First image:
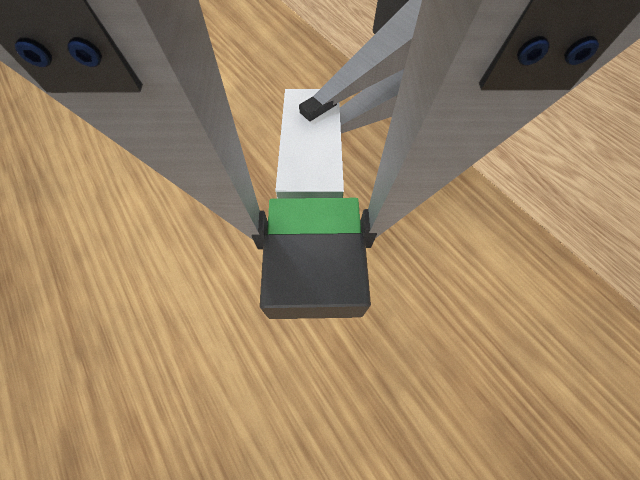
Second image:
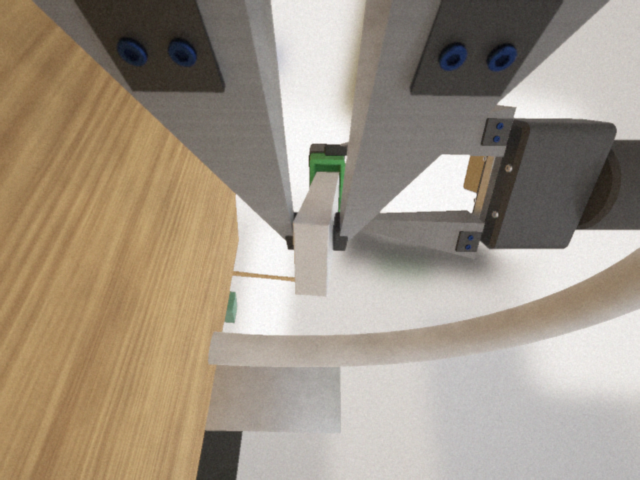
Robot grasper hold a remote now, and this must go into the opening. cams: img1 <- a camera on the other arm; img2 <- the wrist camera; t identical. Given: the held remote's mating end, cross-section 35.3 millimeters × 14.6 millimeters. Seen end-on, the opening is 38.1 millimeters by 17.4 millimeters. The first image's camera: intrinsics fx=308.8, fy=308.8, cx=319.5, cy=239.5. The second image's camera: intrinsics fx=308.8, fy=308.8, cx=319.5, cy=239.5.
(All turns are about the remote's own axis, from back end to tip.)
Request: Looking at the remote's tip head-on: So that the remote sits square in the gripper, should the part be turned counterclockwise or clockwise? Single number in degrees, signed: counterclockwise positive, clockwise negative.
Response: 0

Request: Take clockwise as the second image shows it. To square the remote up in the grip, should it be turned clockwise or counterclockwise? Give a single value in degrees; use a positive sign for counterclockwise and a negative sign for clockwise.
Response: 0

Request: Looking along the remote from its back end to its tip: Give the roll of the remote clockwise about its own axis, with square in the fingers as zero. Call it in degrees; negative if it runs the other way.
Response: 0

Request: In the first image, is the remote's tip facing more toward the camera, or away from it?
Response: Toward

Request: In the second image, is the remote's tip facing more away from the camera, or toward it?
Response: Away
